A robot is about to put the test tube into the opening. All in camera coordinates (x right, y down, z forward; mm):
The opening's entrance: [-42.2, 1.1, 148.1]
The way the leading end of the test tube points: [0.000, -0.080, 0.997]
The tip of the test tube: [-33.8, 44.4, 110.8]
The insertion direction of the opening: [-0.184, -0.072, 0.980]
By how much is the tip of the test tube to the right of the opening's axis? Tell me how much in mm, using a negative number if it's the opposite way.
0.8

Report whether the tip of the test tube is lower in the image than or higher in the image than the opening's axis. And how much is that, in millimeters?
Lower, 40.4 mm

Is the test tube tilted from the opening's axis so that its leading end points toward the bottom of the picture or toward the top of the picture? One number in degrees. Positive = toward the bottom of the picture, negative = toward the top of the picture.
0

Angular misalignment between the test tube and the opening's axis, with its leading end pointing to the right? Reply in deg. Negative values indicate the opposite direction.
11
